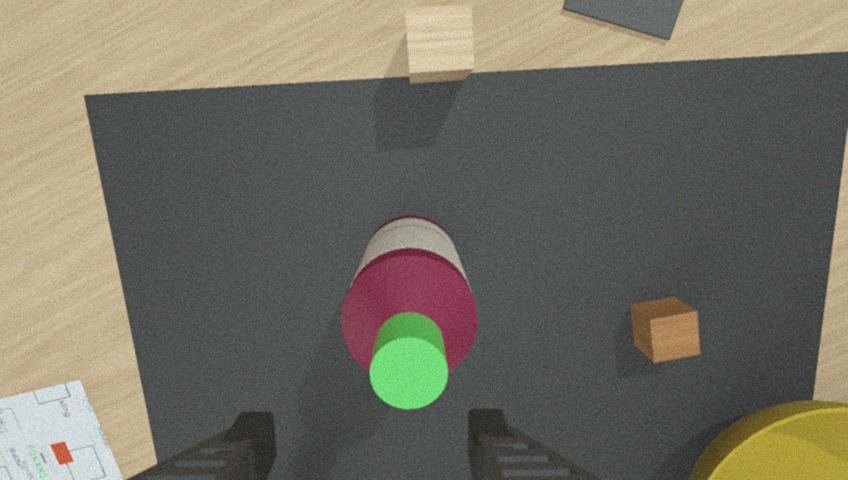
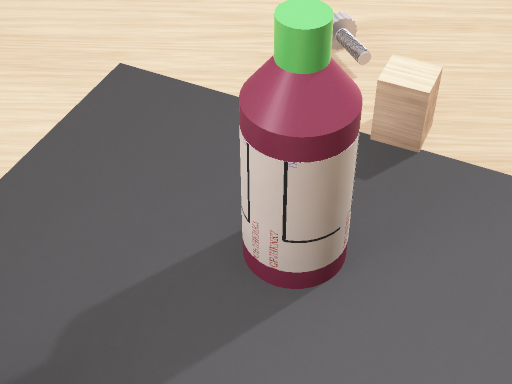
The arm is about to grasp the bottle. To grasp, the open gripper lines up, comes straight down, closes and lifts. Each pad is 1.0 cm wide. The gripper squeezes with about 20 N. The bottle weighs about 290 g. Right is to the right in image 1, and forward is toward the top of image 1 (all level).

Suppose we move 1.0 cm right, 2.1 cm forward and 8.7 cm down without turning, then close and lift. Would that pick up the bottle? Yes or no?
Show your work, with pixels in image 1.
Open fingertips: [358, 257] and [469, 256]
Their height above the table: 13.5 cm
Way in: clear.
Between the pads: nothing. They close 1.5 cm to the side of it.
Answer: No

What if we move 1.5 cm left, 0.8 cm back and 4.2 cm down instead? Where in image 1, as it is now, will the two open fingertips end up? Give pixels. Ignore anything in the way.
[269, 377] and [408, 376]

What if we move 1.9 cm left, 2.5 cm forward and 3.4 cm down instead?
[237, 288] and [392, 286]

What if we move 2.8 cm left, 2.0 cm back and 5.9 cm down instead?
[247, 386] and [371, 385]

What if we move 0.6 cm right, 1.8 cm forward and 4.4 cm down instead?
[329, 297] and [470, 296]

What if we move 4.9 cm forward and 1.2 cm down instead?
[277, 218] and [465, 217]

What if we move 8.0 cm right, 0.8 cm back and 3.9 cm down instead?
[562, 379] and [700, 378]
